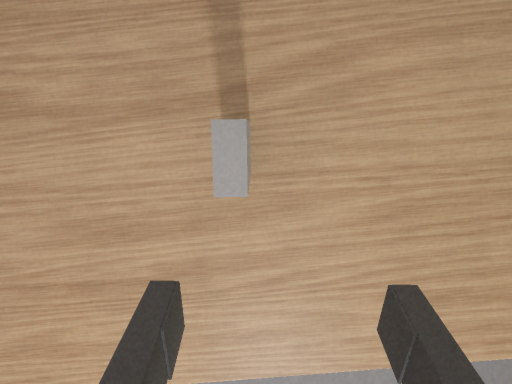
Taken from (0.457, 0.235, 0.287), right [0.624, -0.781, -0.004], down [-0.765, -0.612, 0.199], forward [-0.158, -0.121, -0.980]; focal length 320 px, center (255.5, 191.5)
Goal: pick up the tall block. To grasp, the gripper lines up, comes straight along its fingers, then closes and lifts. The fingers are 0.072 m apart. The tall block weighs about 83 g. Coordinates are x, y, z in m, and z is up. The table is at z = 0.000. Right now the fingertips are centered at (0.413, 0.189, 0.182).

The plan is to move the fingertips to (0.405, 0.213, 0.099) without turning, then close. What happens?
The fingers miss it, and close on air.

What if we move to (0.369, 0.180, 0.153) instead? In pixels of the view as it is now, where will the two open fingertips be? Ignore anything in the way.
(155, 348) and (306, 351)

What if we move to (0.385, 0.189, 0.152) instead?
(160, 313) and (315, 316)
